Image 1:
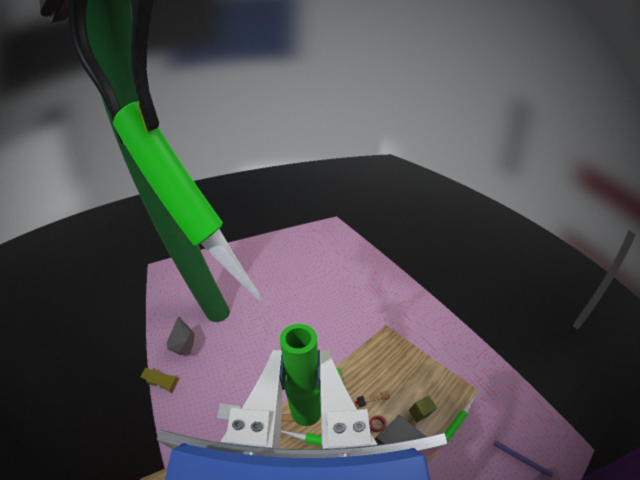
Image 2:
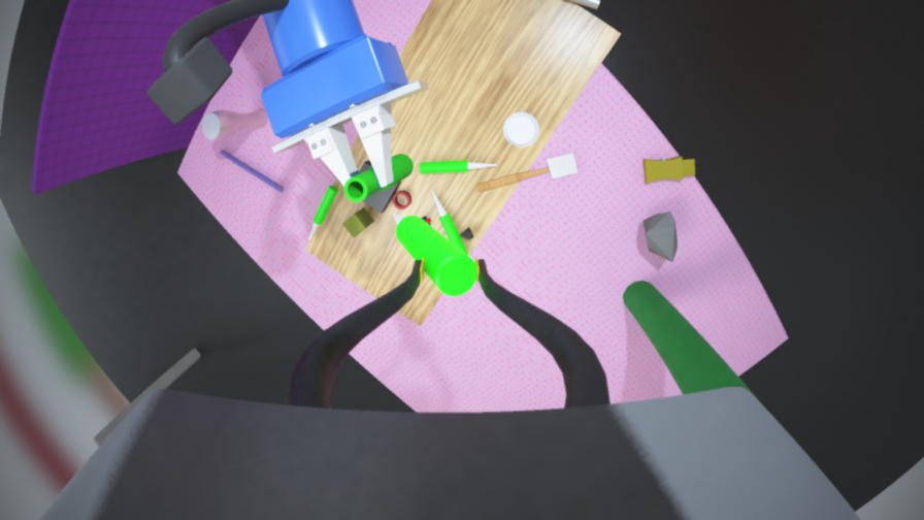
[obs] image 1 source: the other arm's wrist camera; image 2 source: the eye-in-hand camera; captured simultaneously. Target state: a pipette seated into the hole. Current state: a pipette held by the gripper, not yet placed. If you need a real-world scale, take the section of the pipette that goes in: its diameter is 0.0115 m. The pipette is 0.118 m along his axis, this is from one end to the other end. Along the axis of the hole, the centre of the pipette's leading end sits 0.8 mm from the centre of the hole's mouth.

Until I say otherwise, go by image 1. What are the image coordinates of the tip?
(260, 299)
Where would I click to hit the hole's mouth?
(298, 338)
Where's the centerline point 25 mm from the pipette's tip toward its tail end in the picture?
(231, 263)
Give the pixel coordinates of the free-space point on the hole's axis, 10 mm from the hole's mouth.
(297, 324)
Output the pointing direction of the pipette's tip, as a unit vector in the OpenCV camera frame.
[0.51, 0.78, 0.37]
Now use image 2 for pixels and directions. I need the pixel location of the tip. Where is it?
(394, 214)
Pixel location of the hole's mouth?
(355, 189)
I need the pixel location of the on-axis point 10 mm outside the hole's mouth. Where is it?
(349, 193)
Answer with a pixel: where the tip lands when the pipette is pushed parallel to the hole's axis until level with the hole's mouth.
(395, 214)
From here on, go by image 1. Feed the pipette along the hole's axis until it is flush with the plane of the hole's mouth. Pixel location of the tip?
(260, 300)
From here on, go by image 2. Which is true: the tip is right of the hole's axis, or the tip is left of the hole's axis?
Right
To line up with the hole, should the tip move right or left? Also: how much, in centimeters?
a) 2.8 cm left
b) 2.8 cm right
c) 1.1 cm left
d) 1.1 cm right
a
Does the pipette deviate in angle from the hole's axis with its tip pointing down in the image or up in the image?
Down
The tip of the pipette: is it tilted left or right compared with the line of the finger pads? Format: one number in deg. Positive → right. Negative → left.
-20
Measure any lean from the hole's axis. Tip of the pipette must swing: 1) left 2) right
2
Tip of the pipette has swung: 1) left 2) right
1
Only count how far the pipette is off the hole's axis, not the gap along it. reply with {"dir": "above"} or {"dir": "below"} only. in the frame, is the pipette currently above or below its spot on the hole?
{"dir": "below"}
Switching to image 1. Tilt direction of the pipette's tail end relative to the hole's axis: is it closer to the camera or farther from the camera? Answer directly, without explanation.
Farther
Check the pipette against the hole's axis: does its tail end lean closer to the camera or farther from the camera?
Farther
